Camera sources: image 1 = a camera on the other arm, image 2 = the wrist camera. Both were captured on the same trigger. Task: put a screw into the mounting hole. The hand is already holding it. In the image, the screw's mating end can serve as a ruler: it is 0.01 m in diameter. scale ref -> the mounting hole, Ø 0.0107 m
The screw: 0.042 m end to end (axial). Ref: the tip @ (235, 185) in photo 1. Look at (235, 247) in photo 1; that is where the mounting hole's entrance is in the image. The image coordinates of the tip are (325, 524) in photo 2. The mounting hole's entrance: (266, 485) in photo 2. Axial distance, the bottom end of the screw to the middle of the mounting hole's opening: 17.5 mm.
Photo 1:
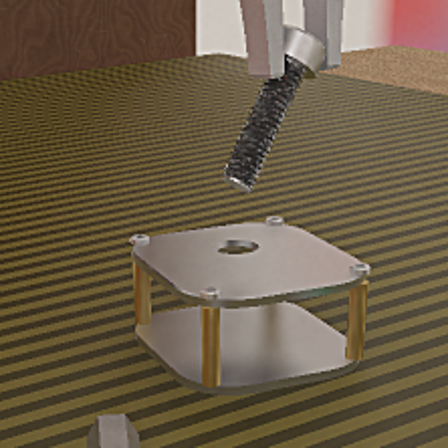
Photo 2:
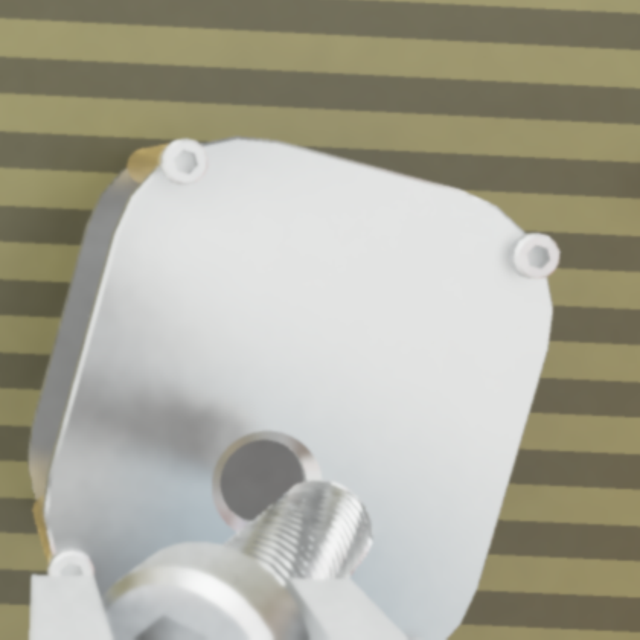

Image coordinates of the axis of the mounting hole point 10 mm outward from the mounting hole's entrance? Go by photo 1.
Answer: (235, 211)

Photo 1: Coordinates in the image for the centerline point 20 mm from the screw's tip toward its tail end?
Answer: (267, 115)

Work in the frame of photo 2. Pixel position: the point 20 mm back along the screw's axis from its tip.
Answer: (267, 583)

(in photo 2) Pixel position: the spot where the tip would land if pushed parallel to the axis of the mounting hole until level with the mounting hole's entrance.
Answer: (273, 478)

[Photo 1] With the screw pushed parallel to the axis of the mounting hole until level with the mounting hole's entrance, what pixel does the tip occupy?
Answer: (235, 248)

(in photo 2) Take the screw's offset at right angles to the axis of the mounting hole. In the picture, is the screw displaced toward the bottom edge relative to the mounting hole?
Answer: No

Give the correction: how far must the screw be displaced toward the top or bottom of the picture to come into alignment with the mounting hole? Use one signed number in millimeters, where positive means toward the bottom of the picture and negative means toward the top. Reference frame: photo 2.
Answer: +1 mm

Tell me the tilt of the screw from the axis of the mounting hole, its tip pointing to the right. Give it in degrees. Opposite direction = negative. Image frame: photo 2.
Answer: +34

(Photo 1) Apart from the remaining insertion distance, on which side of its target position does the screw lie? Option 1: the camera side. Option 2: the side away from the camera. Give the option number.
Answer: 1

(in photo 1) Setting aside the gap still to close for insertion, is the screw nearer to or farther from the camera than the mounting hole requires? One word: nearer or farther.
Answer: nearer
